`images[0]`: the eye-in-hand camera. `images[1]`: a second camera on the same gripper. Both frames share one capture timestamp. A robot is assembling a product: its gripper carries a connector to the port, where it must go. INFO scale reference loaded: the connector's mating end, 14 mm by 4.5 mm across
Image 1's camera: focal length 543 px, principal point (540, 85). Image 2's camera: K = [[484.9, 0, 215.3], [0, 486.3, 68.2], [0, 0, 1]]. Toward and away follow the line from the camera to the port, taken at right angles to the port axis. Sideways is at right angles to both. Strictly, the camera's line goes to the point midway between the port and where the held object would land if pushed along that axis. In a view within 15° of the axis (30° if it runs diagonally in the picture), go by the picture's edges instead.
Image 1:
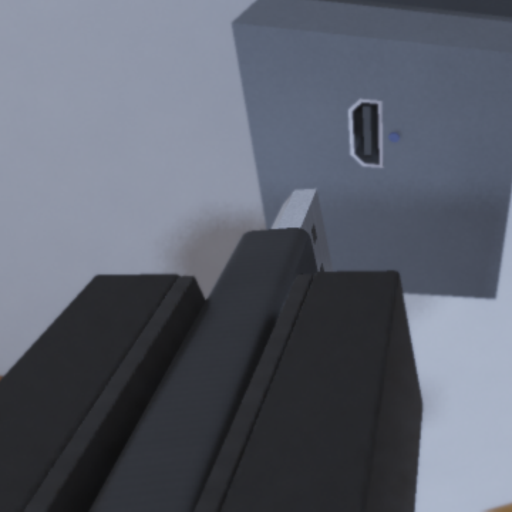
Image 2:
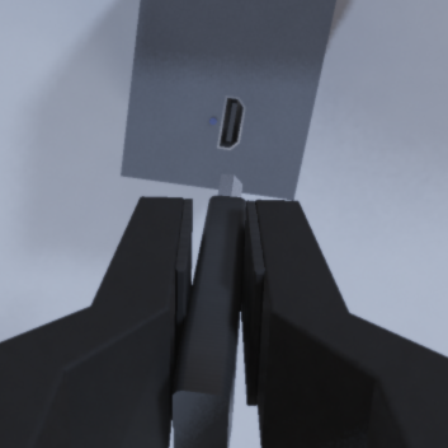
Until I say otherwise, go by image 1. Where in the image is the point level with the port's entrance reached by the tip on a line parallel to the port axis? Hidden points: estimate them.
(365, 106)

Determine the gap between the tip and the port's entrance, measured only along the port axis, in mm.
30.5 mm

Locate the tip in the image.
(308, 232)

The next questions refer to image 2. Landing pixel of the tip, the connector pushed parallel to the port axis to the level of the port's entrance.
(228, 144)

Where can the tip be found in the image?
(231, 201)

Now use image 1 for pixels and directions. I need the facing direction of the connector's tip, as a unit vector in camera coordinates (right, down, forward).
[-0.13, -0.41, 0.90]

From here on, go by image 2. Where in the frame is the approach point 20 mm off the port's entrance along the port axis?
(234, 154)

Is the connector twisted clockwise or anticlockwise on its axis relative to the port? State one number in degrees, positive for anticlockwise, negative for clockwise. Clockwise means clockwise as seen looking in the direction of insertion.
7

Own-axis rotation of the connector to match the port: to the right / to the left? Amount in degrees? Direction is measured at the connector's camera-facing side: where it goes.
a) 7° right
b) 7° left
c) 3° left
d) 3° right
a

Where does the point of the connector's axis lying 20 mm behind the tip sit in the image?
(221, 271)

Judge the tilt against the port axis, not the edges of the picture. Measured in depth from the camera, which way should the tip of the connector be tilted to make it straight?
Away from the camera

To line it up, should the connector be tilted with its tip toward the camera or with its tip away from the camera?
Tilt it 6° with its tip away from the camera.

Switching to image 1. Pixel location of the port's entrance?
(366, 134)

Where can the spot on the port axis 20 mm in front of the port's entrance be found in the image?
(334, 210)

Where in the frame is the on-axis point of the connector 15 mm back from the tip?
(272, 324)

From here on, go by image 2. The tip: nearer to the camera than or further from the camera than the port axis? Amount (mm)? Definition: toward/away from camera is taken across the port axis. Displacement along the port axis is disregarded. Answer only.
further, 6.1 mm

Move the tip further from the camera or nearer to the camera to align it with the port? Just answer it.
nearer

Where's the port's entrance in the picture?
(231, 123)

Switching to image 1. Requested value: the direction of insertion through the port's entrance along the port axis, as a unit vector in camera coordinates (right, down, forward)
[-0.03, -0.52, 0.86]

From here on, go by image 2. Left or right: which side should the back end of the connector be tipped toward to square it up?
Right

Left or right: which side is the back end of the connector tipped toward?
Left

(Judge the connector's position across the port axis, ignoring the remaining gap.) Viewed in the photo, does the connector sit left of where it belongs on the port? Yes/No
Yes

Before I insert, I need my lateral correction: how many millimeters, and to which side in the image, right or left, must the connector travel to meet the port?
1.4 mm, right

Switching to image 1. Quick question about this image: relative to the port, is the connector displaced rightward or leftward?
It's displaced leftward.

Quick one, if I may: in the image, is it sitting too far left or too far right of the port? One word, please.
left
